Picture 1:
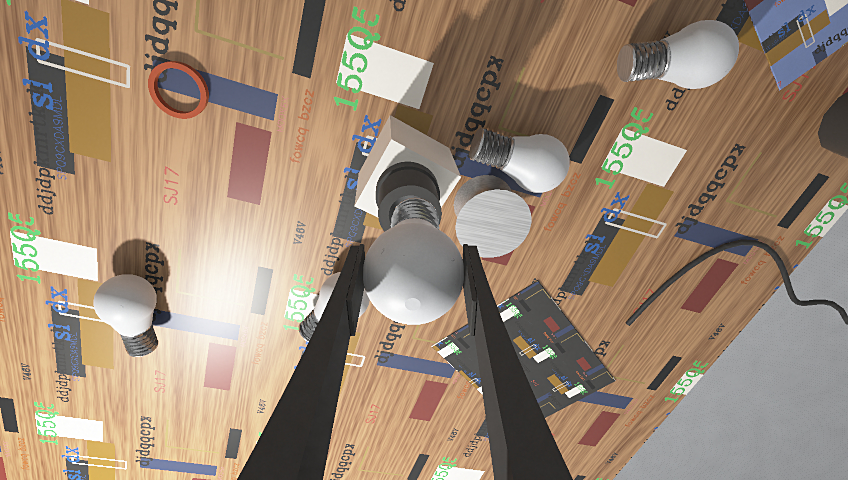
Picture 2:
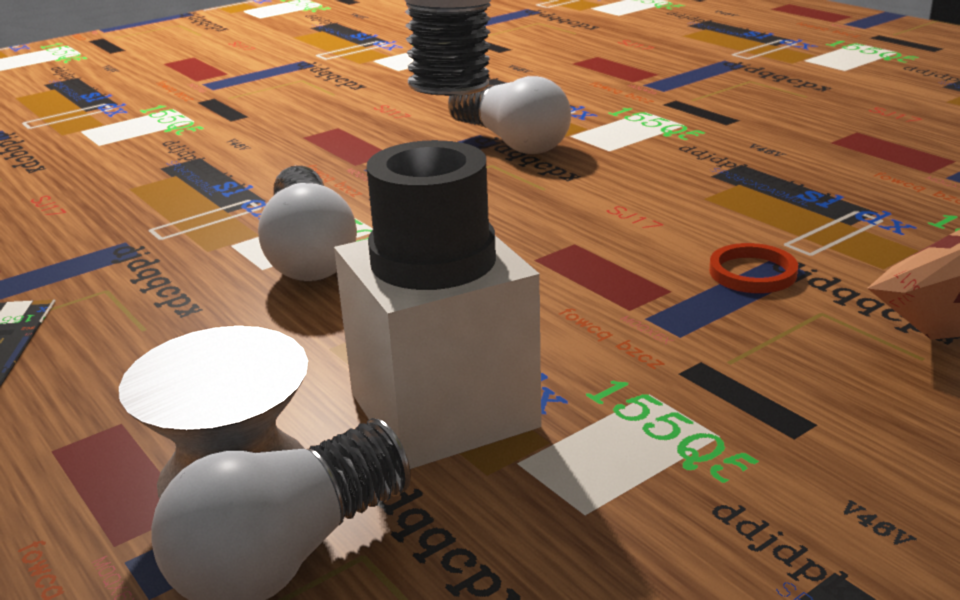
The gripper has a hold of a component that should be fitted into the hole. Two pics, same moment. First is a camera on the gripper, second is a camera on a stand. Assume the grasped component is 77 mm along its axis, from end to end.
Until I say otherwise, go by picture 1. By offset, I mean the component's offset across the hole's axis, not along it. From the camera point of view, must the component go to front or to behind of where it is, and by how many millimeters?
To behind, 11.8 mm

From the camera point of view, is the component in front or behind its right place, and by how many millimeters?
In front, 11.8 mm

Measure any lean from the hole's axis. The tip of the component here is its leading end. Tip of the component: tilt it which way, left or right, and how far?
4° to the left

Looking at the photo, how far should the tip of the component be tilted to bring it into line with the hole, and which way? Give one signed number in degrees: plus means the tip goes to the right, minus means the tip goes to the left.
-4°

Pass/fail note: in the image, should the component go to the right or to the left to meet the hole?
To the left

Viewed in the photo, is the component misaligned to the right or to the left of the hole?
Right

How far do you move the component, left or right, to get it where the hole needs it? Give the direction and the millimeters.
2.8 mm left
